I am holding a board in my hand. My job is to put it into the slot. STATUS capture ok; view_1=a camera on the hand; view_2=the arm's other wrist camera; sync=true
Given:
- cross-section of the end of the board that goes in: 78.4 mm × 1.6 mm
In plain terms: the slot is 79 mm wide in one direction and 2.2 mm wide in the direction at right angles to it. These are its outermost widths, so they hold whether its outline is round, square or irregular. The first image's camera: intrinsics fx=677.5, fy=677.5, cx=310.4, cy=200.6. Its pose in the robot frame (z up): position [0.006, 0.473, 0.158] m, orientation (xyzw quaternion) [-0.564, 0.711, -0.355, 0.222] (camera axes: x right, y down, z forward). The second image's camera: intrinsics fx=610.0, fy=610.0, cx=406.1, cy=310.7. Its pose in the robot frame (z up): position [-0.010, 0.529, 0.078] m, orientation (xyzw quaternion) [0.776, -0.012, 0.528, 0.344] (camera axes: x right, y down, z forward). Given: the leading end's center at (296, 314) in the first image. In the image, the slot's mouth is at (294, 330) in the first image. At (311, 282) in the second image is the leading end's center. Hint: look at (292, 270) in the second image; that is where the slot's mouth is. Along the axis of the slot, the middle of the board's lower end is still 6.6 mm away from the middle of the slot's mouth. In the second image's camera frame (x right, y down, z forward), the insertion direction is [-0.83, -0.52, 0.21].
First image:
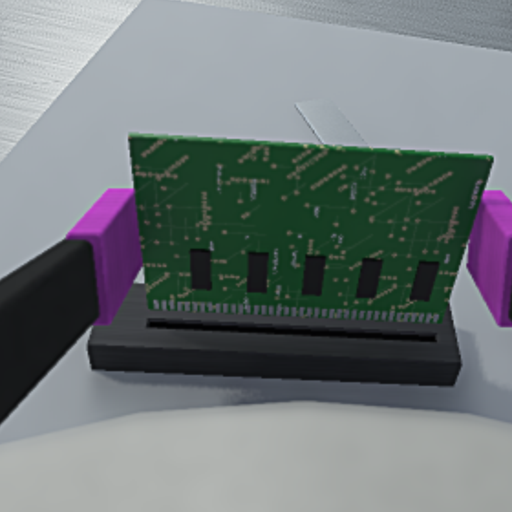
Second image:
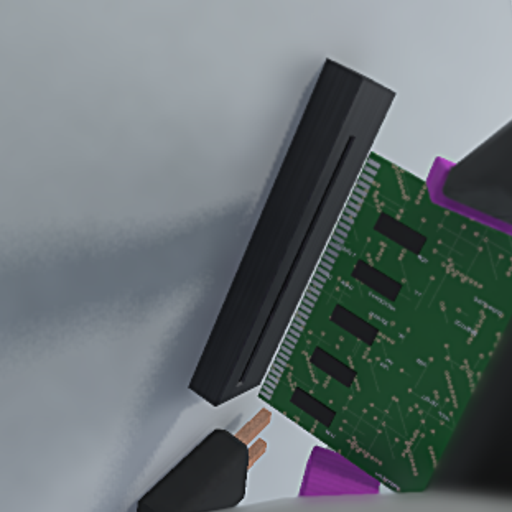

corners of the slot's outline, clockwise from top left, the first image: (154, 320), (432, 334), (433, 340), (152, 326)
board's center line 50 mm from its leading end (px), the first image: (311, 167)
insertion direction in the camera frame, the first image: [-0.08, 0.76, 0.65]
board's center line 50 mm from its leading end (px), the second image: (465, 380)
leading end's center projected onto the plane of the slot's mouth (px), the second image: (292, 270)
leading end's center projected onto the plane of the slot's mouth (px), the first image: (294, 330)
